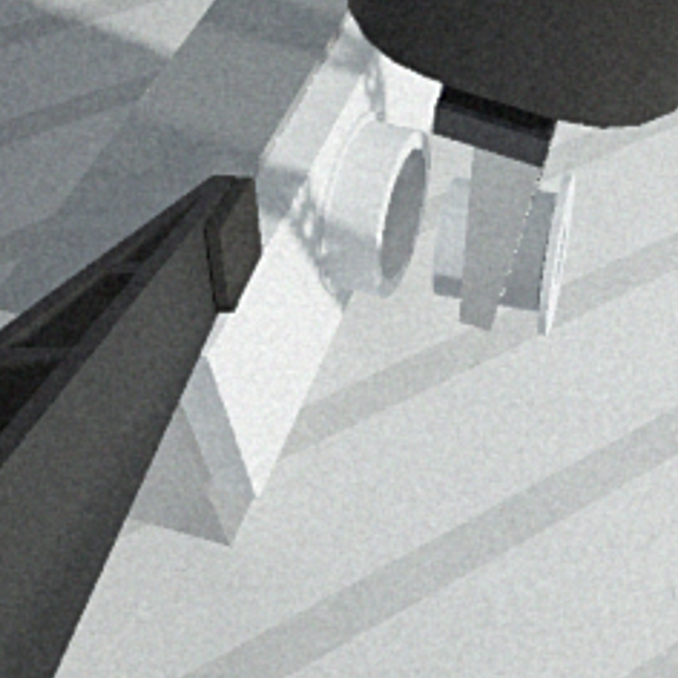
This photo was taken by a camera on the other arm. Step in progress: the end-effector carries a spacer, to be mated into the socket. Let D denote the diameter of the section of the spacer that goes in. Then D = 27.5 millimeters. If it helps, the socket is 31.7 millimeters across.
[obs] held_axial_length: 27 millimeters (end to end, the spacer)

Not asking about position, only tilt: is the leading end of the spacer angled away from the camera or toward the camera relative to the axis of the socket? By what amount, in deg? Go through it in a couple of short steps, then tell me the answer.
If it were straight, the spacer would be seen about 78° from end-on
It's seen about 80° from end-on
Its tail end leans 80 - 78 = 2° away from the camera, so its leading end points toward the camera
=> toward, 2°

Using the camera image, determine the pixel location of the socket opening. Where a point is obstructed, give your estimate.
x=404, y=213

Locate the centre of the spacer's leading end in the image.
x=446, y=235

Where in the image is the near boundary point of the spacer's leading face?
x=436, y=233

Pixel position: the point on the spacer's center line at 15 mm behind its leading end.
x=511, y=246

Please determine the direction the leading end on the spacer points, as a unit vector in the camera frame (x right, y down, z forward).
[-0.98, -0.16, 0.11]

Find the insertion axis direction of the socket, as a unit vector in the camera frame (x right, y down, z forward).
[-0.97, -0.21, 0.15]

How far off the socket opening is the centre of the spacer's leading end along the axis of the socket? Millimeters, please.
11.4 mm

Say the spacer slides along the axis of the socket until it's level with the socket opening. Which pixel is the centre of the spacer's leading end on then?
x=399, y=225

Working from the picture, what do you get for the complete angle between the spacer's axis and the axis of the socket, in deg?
4°
